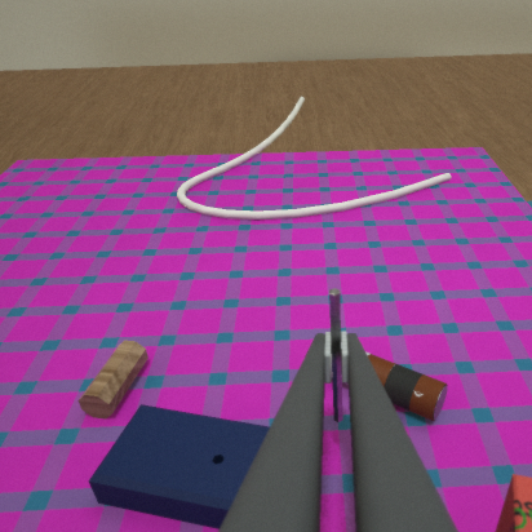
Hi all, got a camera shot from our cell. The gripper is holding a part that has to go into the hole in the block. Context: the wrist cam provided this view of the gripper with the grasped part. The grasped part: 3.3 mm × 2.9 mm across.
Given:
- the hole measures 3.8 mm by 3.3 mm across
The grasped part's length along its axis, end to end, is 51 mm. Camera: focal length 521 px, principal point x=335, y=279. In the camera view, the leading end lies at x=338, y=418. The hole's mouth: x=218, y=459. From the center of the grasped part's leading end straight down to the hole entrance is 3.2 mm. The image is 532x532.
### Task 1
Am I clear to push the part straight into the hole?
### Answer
No. Twist the part 13° clockwise, as seen from its back end. Shift the part 38.9 mm to the left and 6.4 mm toward the viewer. Then slide it straight in.
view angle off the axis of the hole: 38°
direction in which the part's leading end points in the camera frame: [0.02, 0.84, 0.55]
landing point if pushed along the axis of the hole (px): x=338, y=425
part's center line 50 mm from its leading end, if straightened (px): x=337, y=295
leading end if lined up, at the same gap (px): x=216, y=452
